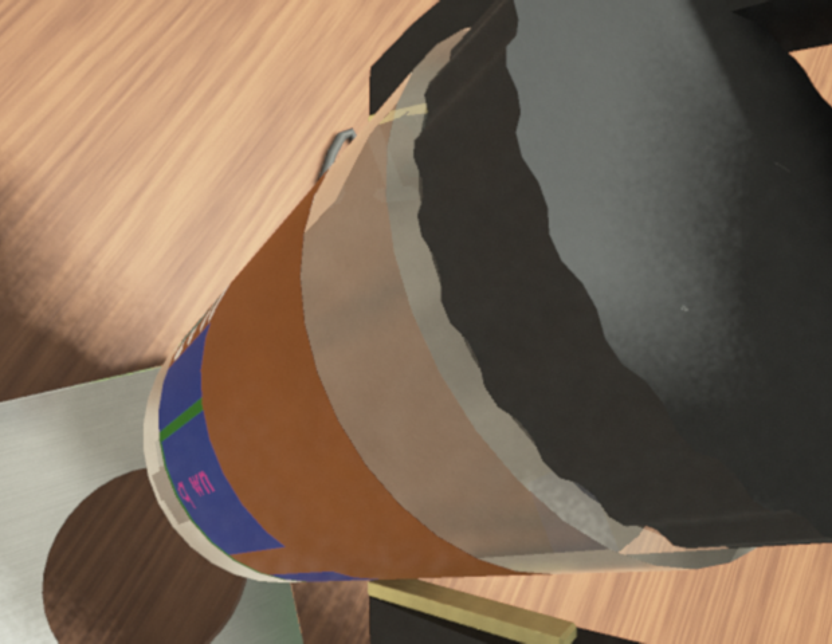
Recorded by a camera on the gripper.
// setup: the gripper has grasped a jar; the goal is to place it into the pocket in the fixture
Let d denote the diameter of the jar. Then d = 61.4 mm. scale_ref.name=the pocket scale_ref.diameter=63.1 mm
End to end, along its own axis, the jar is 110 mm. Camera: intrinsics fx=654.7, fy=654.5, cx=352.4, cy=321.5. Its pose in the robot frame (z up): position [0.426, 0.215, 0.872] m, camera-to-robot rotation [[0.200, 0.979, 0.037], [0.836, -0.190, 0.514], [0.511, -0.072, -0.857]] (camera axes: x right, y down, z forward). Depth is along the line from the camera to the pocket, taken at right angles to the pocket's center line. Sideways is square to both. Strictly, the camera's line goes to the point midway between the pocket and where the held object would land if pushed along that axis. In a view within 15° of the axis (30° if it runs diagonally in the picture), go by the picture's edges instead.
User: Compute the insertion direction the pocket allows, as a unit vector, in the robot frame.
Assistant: [0.00, 0.00, -1.00]
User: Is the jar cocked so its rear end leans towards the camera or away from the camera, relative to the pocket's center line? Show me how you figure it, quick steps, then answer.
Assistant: Leading end at [280, 436]
50 mm back along its center line: [399, 377]
If it were straight, that would be at [410, 460]
The difference has a component of 40.9 px towards the camera
At about 5.33 px/mm, that's 40.9 / 5.33 = 7.7 mm
Its rear end leans asin(7.7 / 50) = 9° that way, so its leading end points away from the camera
So: towards
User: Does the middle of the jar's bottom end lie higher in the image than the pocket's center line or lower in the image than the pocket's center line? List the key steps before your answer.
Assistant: Leading end at [280, 436], pocket at [154, 569]
Gap along the axis ≈ 73.5 mm
Pushed straight in, it lands at [185, 418]
Its miss has a component of 147.2 px up in the image
Scale that way ≈ 3.37 px/mm
Offset = 147.2 / 3.37 = 43.7 mm
So: higher
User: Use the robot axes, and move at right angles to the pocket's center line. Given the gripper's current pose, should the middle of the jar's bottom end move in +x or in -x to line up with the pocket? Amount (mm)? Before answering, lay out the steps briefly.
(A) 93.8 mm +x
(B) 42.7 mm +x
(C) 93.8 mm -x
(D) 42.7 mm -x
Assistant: Move down in the image ≈ 43.7 mm, along [0.70, -0.71, 0.00]
Move away from the camera ≈ 17.0 mm, along [0.71, 0.70, 0.00]
x: 43.7 × 0.7 + 17.0 × 0.71 = 42.7 mm
So: B
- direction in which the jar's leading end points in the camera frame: [-0.48, 0.33, 0.81]
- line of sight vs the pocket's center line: 21°
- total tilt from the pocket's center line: 15°
